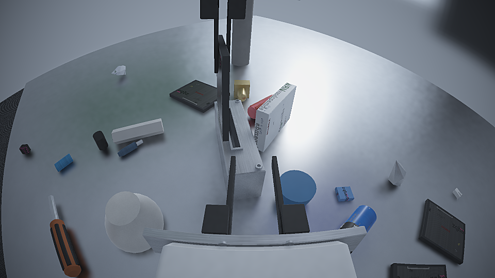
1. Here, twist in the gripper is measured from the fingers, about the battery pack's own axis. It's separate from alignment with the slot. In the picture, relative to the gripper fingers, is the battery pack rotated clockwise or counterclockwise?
It's rotated counterclockwise.
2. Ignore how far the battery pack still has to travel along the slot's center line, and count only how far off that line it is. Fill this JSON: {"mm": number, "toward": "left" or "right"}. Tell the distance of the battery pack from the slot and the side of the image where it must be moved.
{"mm": 10, "toward": "right"}
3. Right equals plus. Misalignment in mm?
-10 mm
